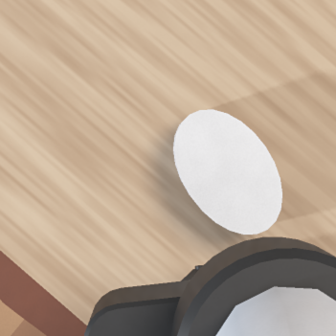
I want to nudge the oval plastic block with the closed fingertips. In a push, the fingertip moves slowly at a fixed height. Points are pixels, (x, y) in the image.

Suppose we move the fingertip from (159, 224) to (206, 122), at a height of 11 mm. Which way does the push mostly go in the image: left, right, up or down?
up

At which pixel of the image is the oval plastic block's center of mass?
(225, 171)

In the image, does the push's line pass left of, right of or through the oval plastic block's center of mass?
Left of it

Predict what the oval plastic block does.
It slides, and turns clockwise by about 55° (seen from above).
